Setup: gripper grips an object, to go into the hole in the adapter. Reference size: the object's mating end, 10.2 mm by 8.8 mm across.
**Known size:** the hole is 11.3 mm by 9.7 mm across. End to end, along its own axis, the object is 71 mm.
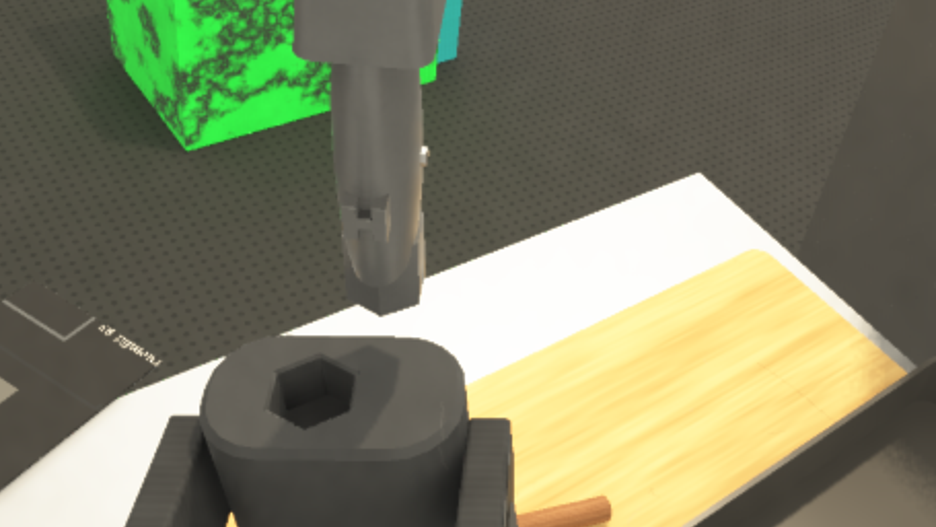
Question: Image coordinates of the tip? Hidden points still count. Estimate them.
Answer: (386, 288)
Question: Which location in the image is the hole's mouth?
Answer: (311, 390)
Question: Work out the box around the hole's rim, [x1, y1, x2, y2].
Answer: [268, 357, 354, 425]
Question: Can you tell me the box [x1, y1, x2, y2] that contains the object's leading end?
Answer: [349, 262, 422, 316]
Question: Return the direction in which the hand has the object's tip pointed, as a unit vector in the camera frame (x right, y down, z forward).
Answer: [-0.08, 0.71, 0.70]
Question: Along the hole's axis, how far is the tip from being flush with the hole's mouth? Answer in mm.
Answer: 8 mm
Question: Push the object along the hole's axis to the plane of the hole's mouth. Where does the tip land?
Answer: (393, 334)
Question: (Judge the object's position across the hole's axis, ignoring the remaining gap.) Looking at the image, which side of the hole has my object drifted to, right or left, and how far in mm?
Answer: Right, 11 mm
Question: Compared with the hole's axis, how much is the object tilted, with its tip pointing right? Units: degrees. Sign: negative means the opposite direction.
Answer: -4
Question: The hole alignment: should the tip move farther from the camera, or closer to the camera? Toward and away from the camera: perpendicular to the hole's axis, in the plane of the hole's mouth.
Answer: closer
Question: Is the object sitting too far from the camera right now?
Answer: Yes
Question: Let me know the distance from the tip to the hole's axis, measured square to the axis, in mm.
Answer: 13 mm
